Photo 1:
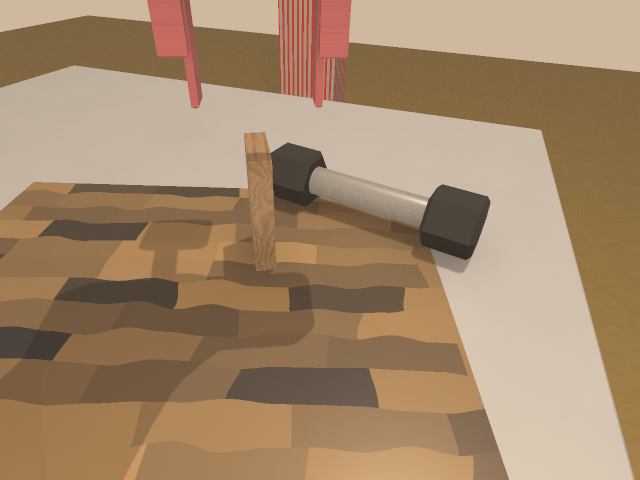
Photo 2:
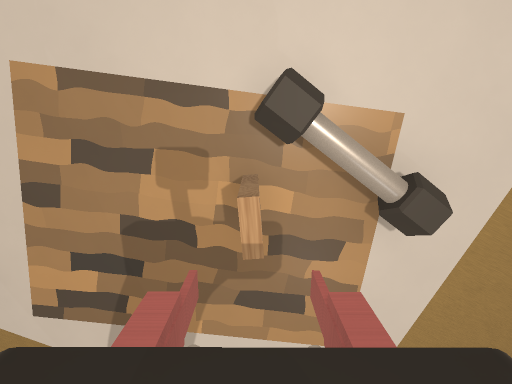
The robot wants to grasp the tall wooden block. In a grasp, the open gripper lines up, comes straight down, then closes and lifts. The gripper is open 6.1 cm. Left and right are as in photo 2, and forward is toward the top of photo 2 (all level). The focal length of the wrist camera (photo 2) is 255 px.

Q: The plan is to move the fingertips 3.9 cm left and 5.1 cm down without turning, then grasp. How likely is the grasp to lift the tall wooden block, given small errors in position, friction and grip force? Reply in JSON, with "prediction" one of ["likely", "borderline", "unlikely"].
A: {"prediction": "unlikely"}

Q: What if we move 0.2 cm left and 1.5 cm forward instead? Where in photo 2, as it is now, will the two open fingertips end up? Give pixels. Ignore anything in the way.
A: (193, 257) and (308, 257)

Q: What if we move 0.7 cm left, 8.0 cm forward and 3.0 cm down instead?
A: (191, 130) and (295, 131)

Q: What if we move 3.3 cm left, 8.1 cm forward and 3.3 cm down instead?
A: (147, 129) and (250, 130)

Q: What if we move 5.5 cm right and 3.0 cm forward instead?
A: (302, 230) and (420, 230)

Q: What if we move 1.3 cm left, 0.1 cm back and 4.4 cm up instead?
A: (138, 353) and (300, 354)

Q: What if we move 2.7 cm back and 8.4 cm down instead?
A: (220, 254) and (289, 254)

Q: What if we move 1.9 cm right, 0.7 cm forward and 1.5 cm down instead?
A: (234, 257) and (337, 258)
